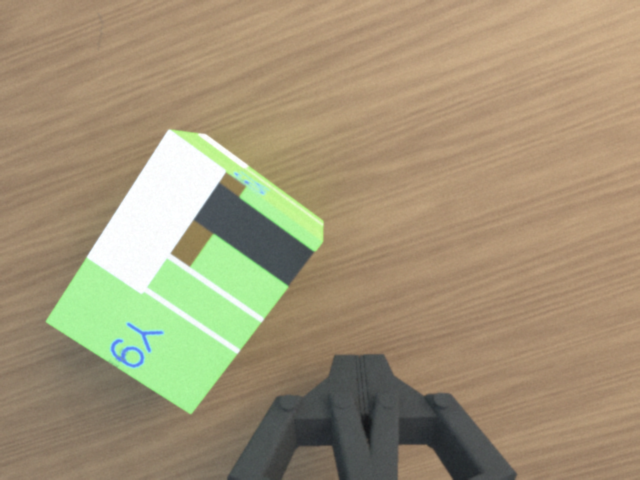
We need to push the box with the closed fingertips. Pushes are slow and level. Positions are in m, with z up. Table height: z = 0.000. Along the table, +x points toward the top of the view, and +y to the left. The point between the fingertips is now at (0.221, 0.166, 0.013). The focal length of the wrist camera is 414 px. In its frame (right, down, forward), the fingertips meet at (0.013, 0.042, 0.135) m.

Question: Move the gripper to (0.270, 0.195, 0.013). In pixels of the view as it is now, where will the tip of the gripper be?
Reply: (264, 218)

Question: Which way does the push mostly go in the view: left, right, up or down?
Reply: up

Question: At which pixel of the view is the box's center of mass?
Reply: (198, 266)

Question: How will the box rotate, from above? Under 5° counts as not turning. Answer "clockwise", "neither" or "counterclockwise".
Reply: counterclockwise

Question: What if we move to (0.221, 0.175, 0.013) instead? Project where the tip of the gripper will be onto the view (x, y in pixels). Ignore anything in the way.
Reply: (330, 368)
